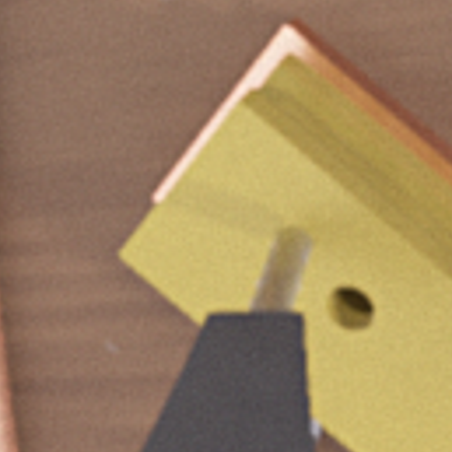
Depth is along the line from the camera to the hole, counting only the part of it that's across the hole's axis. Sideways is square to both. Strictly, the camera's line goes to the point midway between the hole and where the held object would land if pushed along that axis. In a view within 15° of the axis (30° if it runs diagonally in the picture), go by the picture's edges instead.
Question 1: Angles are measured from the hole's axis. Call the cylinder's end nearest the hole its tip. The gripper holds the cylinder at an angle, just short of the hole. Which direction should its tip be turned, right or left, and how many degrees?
Right, 11 degrees

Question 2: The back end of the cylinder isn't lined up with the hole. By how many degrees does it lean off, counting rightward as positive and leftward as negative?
+11°

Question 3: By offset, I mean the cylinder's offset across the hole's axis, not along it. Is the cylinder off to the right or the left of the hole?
It's off to the left.

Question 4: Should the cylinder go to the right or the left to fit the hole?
It should go to the right.

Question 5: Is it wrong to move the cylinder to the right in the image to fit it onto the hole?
No

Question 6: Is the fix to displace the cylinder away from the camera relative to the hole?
Yes

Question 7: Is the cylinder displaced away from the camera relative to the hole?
No
